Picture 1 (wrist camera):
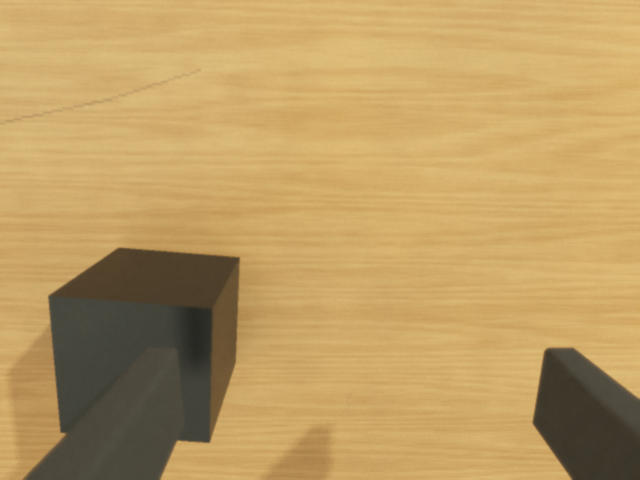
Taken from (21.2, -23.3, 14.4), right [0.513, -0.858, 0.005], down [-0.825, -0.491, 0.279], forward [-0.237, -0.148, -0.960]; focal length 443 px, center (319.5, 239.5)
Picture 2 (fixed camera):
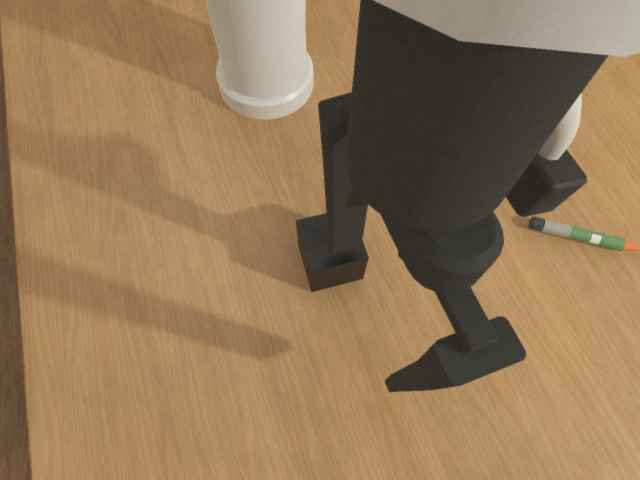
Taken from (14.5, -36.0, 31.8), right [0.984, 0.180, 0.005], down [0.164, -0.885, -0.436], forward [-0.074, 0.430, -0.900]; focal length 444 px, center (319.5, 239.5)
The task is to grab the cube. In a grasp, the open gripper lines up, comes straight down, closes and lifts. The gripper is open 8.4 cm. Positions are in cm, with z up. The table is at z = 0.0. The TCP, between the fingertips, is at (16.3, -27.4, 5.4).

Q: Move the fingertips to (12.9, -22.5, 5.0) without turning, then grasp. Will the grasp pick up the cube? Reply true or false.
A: false
